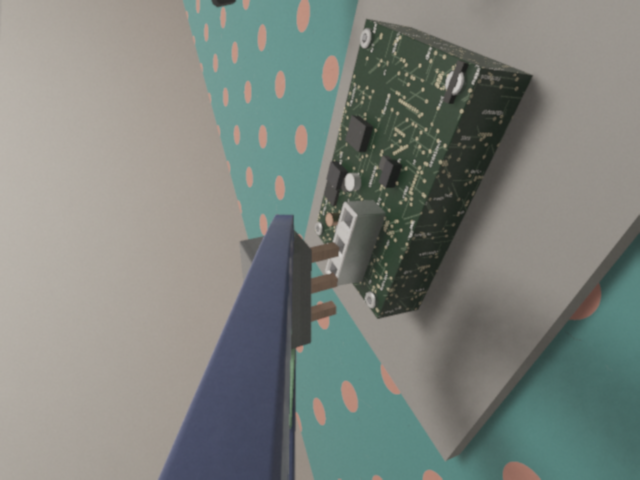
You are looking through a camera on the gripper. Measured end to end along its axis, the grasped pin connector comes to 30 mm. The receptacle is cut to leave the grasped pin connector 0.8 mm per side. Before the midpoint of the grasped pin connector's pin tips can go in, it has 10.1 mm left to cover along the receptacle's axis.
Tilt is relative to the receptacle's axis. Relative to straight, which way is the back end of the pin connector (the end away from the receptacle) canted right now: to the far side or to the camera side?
Far side

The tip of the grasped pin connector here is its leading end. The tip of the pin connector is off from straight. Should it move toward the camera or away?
away

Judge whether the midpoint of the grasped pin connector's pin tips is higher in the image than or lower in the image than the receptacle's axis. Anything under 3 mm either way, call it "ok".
Lower

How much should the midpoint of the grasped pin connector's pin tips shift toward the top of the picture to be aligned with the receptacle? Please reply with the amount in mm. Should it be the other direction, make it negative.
11.6

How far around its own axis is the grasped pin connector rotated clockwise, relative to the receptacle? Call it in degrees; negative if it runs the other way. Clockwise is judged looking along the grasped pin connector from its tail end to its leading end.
-9

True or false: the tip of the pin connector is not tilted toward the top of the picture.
False

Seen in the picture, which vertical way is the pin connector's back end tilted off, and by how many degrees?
Down, 6°

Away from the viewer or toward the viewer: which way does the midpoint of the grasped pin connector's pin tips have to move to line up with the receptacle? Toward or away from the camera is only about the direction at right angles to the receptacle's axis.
Away

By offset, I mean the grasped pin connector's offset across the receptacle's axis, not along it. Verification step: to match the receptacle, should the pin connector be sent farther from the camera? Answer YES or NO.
YES

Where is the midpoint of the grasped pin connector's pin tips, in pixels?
[335, 279]

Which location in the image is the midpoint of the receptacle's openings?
[339, 245]

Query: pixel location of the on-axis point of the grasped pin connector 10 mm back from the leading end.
[308, 286]

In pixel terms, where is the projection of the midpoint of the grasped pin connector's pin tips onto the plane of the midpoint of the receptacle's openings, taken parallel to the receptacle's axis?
[360, 275]

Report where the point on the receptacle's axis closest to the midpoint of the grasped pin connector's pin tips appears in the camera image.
[315, 248]
